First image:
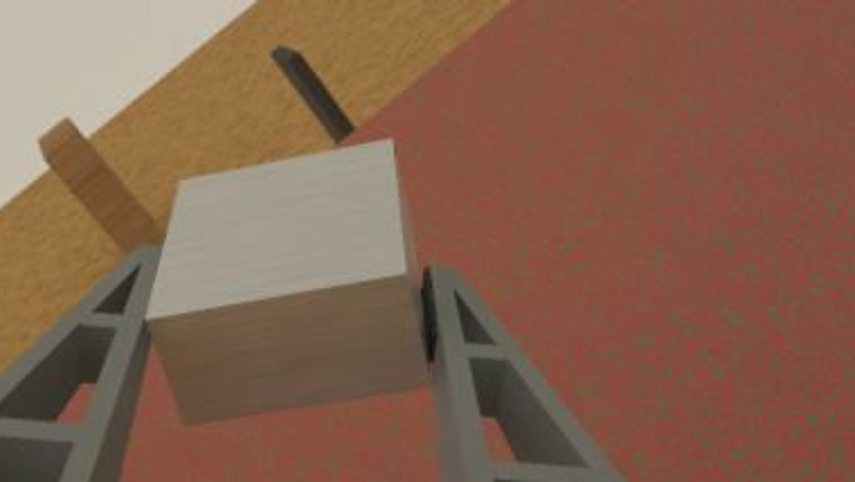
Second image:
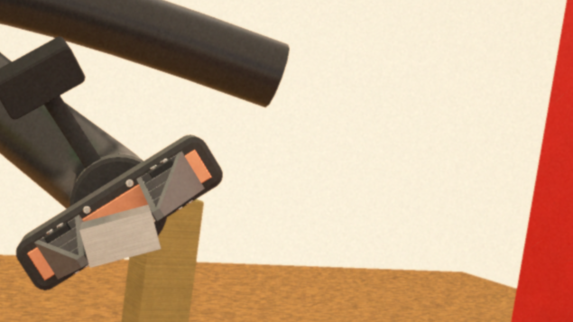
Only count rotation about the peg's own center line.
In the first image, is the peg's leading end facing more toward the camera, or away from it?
away
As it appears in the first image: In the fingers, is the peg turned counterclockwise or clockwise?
counterclockwise
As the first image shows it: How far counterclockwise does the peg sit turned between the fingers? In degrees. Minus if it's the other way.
17
